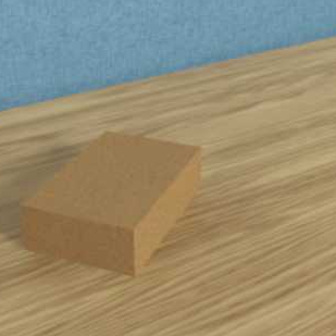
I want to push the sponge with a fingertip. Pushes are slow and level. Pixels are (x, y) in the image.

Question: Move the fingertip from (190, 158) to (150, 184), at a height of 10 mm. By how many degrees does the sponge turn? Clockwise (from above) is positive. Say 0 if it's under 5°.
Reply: 0
